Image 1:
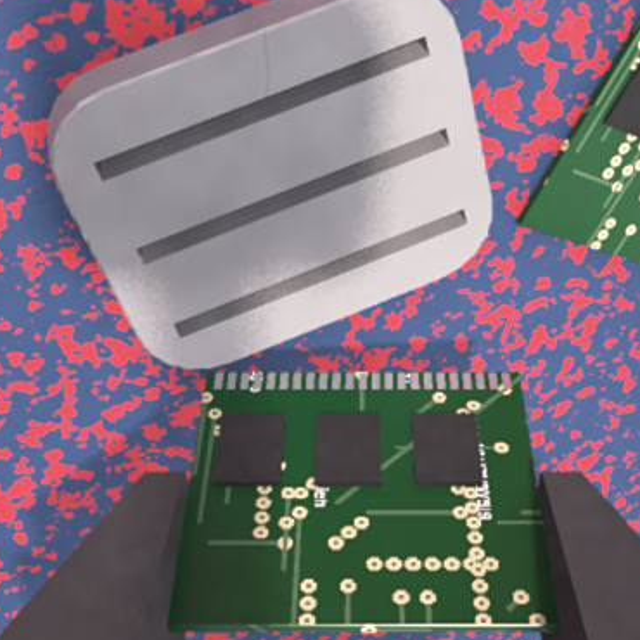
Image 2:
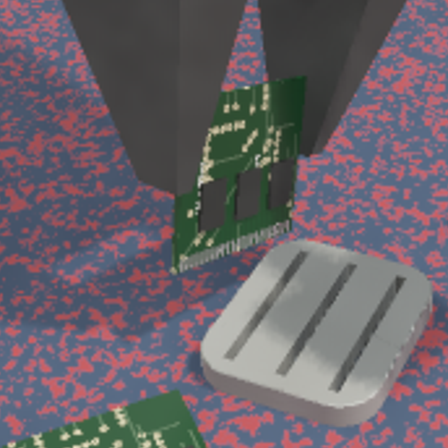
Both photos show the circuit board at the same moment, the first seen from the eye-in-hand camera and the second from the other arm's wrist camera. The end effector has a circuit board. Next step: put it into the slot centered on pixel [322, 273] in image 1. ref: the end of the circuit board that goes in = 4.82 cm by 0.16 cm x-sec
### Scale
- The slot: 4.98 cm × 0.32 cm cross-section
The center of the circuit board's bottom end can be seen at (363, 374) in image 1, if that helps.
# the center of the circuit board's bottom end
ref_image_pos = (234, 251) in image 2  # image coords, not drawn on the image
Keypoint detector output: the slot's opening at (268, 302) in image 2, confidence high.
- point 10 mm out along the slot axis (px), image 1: (340, 309)
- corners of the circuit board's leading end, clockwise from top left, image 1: (210, 371), (516, 371), (515, 378), (211, 378)
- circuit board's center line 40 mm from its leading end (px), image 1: (363, 595)
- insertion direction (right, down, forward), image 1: [-0.29, -0.59, 0.75]
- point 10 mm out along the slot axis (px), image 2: (266, 275)
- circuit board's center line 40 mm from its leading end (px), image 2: (245, 106)
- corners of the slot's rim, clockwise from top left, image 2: (300, 250), (309, 252), (233, 360), (222, 357)
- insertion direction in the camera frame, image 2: [0.03, 0.69, 0.72]
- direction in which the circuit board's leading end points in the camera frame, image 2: [-0.11, 0.86, 0.50]
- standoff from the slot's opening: 15.3 mm
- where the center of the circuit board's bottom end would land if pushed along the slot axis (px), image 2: (239, 293)
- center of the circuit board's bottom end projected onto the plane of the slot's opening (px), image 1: (336, 316)
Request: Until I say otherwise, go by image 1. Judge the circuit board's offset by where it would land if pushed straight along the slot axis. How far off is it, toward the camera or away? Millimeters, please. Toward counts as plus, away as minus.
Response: -9.5 mm
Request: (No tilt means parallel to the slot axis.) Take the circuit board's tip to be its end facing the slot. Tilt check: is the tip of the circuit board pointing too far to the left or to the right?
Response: right
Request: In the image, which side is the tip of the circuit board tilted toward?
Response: Right
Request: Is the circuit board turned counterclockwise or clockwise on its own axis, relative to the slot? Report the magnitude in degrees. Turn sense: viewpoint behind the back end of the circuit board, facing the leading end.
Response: clockwise, 14°
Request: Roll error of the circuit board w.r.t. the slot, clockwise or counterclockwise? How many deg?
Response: clockwise, 14°
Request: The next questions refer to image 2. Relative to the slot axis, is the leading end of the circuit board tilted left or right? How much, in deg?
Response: left, 9°
